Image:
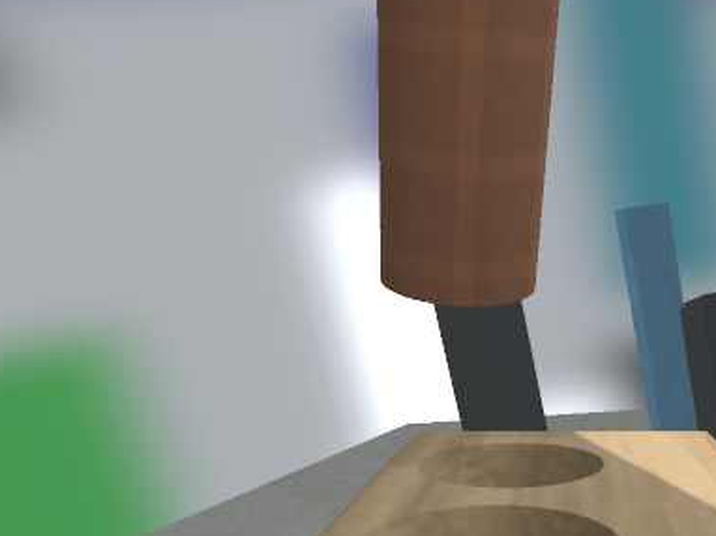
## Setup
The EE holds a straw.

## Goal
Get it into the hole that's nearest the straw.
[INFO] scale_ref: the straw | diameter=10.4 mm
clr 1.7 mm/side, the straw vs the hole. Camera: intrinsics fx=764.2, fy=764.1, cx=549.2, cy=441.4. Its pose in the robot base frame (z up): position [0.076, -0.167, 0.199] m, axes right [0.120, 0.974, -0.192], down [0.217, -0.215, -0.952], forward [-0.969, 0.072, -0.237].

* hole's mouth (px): (511, 462)
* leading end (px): (458, 281)
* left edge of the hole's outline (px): (417, 465)
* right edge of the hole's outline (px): (603, 460)
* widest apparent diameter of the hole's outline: 187 px
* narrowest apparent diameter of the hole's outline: 45 px
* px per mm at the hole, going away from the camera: 3.3
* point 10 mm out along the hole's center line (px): (508, 326)
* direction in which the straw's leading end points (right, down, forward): [-0.09, 0.88, 0.47]
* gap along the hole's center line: 13.1 mm
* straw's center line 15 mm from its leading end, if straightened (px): (451, 40)
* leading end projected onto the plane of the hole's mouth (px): (464, 469)

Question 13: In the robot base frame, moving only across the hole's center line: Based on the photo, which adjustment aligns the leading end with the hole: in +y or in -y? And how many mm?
+y, 3.4 mm

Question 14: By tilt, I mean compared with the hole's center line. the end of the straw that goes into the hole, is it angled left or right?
left

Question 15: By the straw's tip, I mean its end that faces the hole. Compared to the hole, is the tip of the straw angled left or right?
Left.

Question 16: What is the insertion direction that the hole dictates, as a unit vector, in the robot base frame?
[0.01, -0.19, -0.98]

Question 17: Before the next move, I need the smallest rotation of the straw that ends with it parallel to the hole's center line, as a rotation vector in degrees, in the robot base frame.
[4, -16, 3]

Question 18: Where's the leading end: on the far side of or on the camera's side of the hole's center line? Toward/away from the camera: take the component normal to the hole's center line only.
camera's side

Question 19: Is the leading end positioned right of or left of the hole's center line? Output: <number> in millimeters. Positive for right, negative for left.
-3.4

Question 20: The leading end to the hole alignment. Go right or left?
right

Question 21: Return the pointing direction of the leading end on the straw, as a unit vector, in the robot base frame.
[-0.27, -0.24, -0.93]

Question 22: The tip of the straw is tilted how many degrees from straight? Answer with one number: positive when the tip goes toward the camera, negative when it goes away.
-16°

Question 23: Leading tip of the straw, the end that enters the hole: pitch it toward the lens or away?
Toward the lens
